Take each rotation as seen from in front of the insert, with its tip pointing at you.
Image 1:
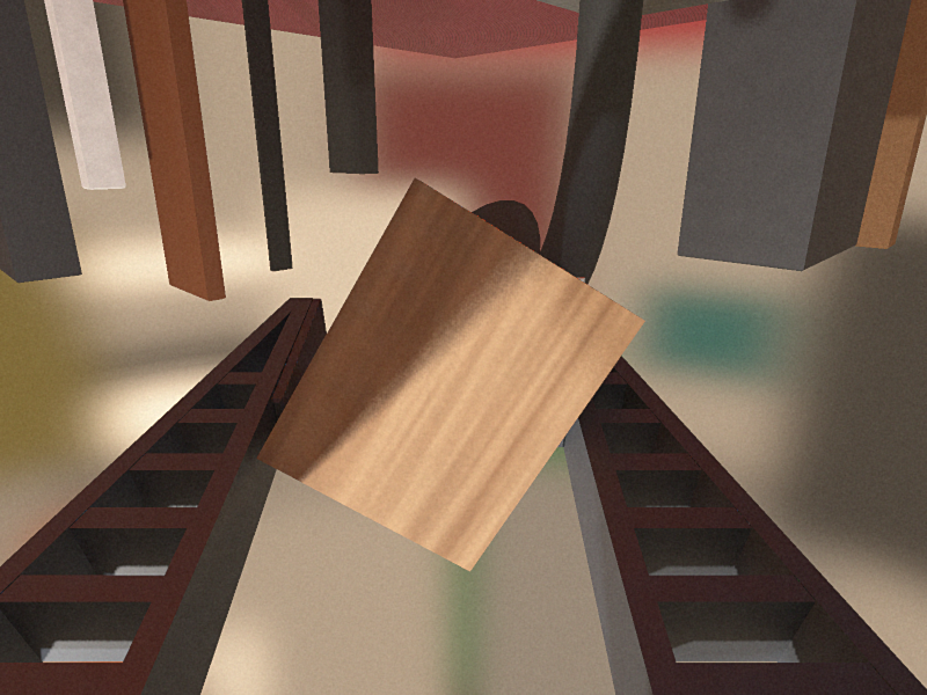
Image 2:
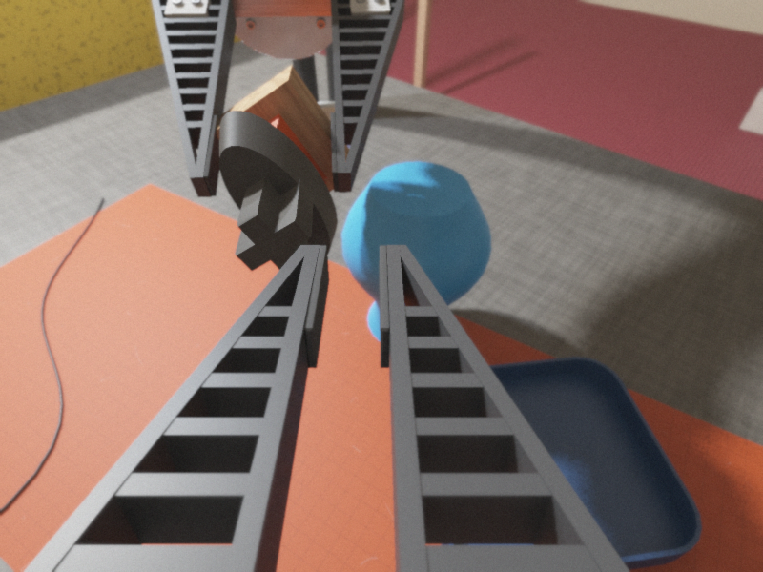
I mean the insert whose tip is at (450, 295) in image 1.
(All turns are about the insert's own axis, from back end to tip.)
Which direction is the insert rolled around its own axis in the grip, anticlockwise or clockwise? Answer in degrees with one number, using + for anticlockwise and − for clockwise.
31
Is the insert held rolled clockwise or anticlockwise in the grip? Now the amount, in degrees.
anticlockwise, 31°
